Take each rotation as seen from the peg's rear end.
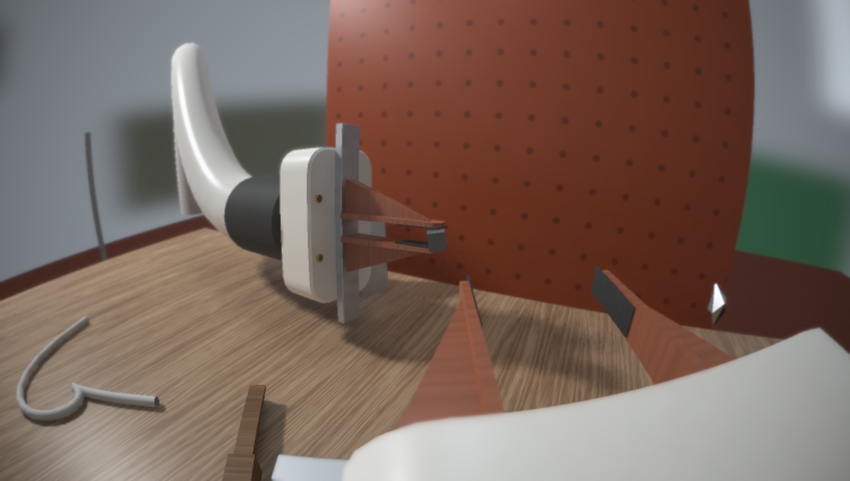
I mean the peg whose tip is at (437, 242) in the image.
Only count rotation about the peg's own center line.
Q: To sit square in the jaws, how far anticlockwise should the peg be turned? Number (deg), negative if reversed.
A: 8.9
